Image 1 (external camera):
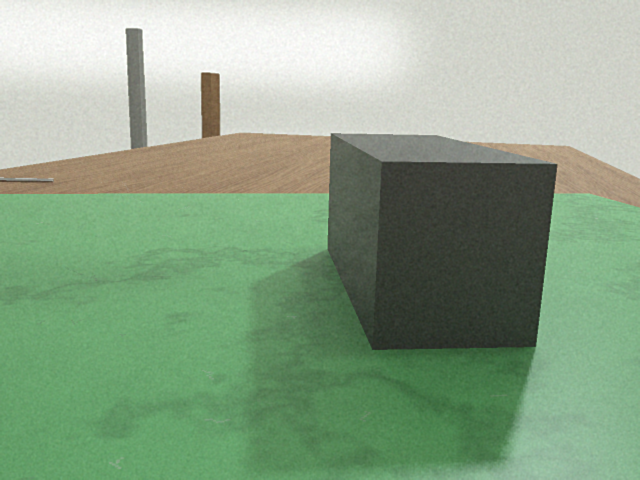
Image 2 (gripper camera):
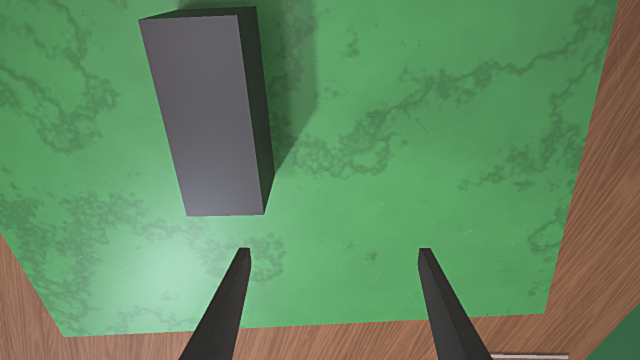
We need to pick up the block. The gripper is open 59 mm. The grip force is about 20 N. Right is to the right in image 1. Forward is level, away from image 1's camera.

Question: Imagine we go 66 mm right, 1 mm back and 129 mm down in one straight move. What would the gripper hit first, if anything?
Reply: The block
